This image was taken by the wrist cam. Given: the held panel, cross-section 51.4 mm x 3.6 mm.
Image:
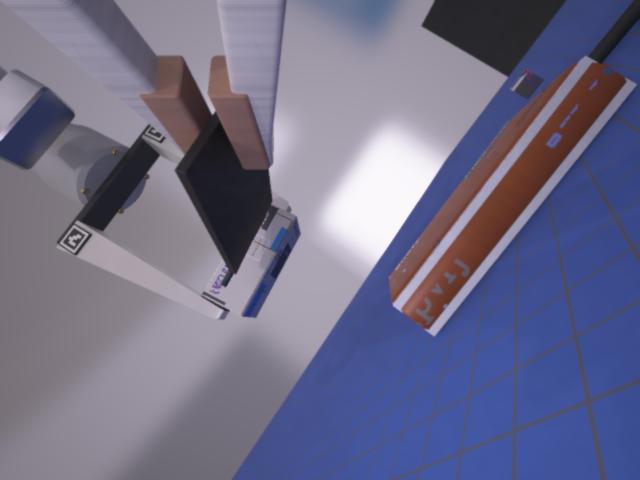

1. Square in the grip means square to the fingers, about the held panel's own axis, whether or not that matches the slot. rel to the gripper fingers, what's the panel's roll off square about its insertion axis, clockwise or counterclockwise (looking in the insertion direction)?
clockwise
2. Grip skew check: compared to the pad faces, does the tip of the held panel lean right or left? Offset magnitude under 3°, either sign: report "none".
Left
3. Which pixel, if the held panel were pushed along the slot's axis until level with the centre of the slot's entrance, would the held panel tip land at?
[254, 238]
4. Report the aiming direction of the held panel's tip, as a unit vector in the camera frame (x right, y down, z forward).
[-0.07, 0.42, 0.91]
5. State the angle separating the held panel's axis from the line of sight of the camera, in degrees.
27°
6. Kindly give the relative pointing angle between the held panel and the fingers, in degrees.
11°
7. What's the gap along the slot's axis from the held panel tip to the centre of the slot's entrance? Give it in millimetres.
6.9 mm
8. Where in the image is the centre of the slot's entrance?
[244, 247]
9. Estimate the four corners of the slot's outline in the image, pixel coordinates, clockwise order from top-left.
[262, 210], [268, 212], [226, 287], [220, 284]
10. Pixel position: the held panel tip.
[252, 235]
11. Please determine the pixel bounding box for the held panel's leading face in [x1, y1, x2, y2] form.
[230, 199, 272, 274]
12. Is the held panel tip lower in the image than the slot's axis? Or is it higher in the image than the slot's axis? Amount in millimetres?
Higher, 6.1 mm
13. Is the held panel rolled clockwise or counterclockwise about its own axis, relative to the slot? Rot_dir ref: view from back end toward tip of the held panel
Counterclockwise
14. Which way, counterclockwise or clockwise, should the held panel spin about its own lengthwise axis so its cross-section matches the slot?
Clockwise
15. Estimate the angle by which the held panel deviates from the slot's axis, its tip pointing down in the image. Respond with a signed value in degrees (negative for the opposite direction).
10
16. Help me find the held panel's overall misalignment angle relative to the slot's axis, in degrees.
11°
